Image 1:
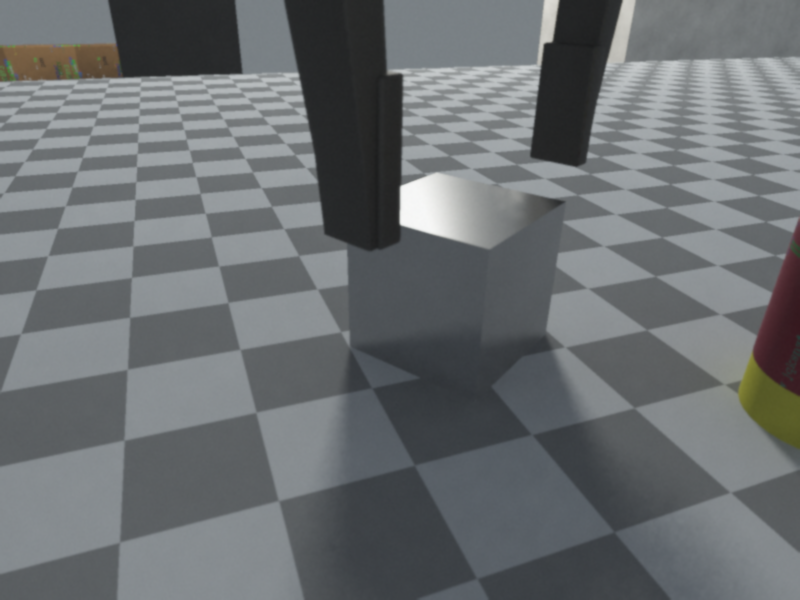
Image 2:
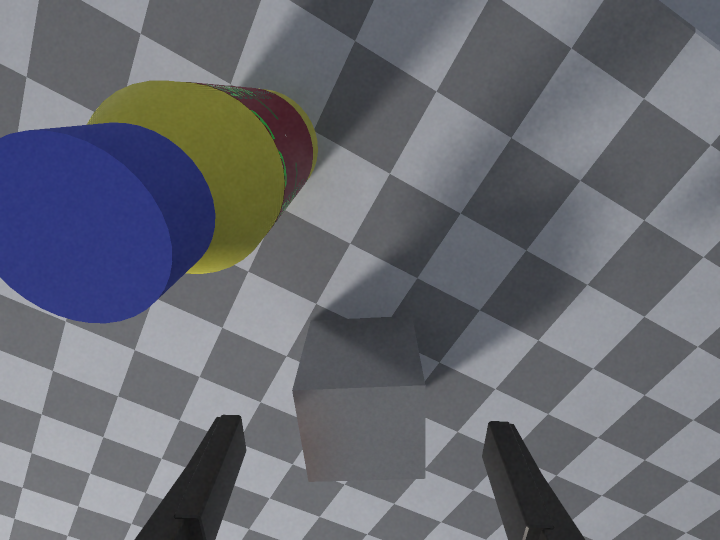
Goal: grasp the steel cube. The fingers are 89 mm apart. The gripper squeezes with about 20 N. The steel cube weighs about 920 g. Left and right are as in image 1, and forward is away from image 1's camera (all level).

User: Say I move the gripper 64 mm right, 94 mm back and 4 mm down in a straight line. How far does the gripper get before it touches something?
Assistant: About 70 mm
